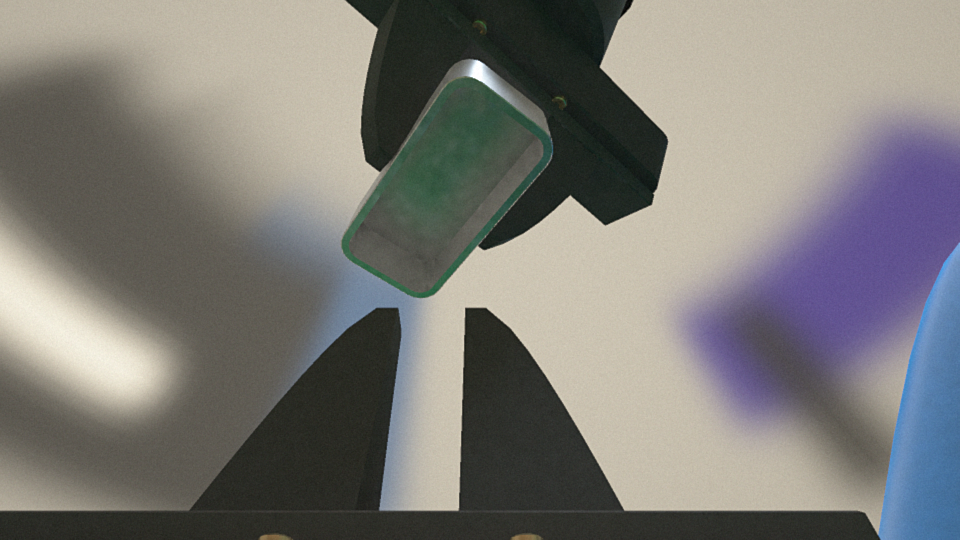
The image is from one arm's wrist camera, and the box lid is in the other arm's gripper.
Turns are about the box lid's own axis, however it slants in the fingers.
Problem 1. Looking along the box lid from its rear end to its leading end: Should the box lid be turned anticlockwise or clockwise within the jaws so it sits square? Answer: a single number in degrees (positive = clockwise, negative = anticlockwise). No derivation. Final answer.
-4

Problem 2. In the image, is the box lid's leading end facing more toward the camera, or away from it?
toward
